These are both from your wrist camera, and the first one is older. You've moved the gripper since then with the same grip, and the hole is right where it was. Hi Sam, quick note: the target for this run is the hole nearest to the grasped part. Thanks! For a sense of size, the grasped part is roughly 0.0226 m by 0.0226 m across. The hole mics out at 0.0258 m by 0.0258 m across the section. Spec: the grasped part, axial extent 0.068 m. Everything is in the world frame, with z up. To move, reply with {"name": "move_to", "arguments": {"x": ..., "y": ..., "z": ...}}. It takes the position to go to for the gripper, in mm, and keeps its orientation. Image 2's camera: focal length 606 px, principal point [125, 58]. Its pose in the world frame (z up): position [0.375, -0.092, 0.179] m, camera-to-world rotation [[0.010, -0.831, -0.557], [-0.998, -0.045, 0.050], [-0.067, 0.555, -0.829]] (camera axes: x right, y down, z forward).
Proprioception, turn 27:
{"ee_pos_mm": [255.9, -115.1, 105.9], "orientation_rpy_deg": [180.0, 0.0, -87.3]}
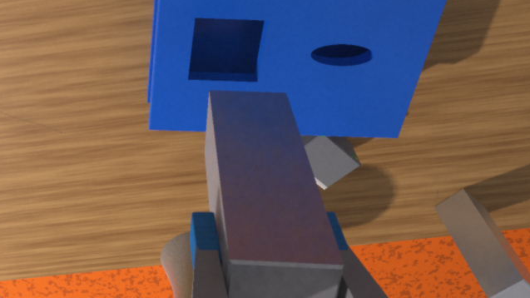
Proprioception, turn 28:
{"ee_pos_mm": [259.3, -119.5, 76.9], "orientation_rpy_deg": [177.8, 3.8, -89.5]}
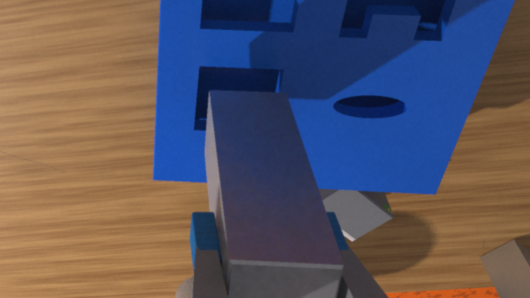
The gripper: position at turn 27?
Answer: [255.9, -115.1, 105.9]
